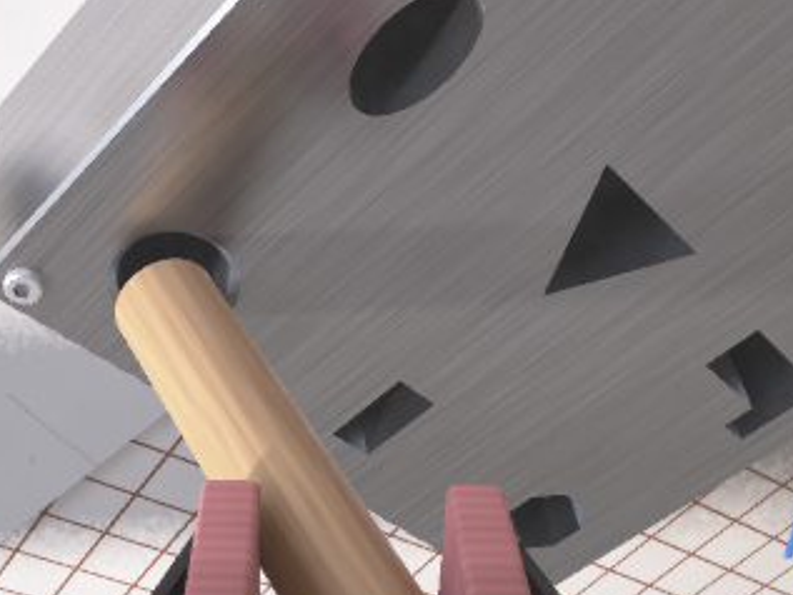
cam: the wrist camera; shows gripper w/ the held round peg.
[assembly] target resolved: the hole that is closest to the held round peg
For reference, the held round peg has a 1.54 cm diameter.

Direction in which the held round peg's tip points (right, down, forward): [-0.46, -0.70, 0.54]
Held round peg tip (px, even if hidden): (162, 299)
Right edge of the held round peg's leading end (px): (206, 289)
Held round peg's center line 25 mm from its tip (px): (231, 408)
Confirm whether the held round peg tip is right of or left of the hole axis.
Left
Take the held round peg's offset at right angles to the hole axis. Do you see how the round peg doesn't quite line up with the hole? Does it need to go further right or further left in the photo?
It needs to go further right.
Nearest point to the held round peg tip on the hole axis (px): (175, 303)
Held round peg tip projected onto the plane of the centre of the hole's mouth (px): (162, 281)
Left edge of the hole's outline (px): (116, 284)
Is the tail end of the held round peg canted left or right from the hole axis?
Right
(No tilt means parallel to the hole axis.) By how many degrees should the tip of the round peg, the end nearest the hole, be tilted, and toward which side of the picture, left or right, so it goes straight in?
21° to the right
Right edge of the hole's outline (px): (232, 285)
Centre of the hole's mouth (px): (174, 284)
